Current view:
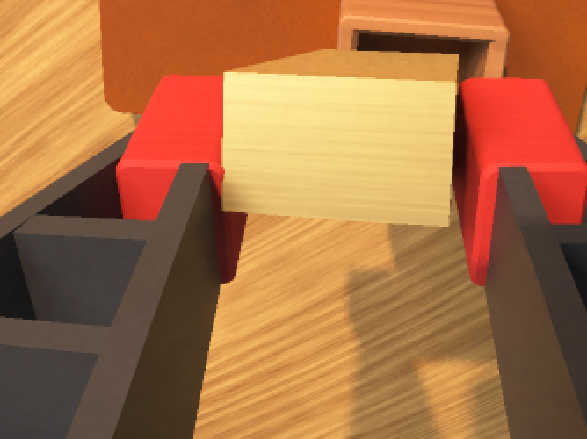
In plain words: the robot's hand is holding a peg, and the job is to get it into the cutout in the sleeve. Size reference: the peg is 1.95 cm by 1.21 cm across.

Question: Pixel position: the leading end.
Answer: (389, 93)
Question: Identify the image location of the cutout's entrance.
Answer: (420, 77)
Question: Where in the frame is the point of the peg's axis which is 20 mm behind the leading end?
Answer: (373, 109)
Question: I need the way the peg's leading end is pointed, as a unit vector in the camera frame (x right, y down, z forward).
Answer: [0.11, -0.08, 0.99]
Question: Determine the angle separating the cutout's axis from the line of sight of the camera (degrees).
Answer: 25.0
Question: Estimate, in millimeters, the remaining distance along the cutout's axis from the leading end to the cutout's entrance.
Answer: 6.3 mm
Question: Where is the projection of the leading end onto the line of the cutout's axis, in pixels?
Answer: (423, 96)
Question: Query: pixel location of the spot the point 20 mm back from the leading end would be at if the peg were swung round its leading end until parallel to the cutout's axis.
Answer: (394, 165)
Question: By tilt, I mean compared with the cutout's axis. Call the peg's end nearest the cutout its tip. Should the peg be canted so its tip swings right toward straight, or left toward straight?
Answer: Left
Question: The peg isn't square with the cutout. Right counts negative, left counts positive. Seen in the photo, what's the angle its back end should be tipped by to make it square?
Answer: -4.7°
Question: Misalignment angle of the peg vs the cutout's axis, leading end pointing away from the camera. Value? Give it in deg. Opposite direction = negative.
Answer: 21.1
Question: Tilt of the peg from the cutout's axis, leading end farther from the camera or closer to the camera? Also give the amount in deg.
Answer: 21.1° farther
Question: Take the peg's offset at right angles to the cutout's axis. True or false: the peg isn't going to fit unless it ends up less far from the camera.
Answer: False
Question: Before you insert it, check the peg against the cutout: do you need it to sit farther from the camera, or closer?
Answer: Farther
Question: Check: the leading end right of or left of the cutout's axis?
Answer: left
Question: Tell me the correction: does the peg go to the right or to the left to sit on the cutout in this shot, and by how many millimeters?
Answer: To the right, 4.8 millimeters
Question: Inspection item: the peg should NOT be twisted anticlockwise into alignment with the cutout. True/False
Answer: True
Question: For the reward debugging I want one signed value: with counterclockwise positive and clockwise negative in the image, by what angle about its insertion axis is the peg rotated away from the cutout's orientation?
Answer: 4.0°
